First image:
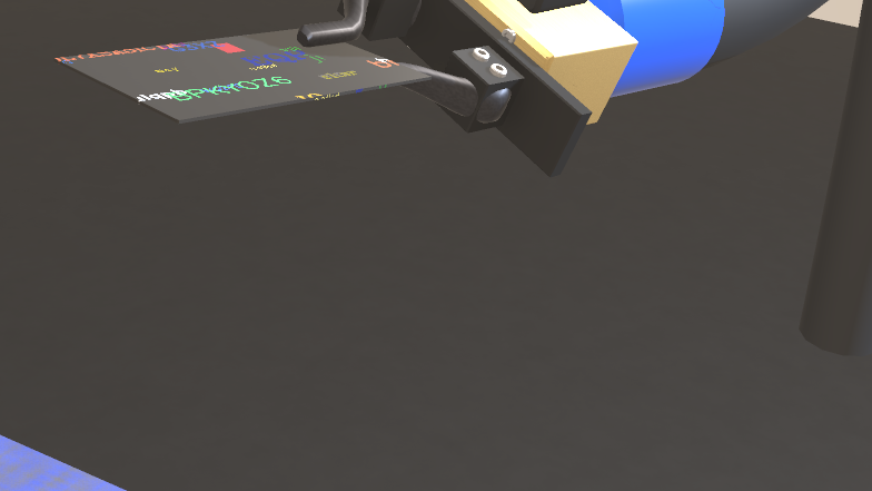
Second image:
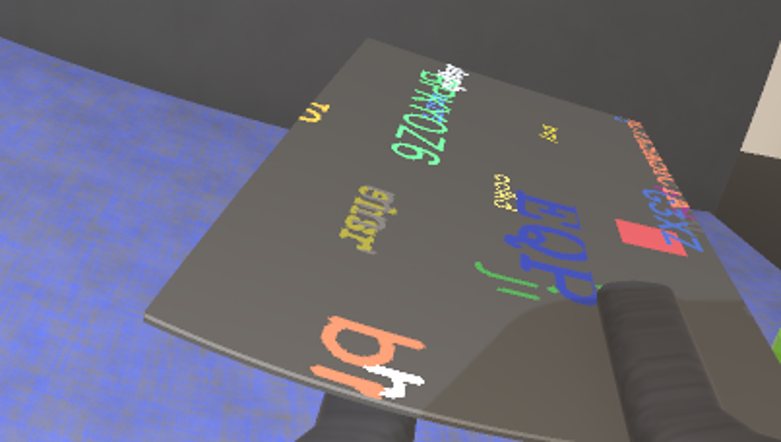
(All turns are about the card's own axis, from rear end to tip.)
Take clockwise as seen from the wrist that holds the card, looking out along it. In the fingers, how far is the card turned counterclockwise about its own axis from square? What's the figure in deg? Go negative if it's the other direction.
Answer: -20
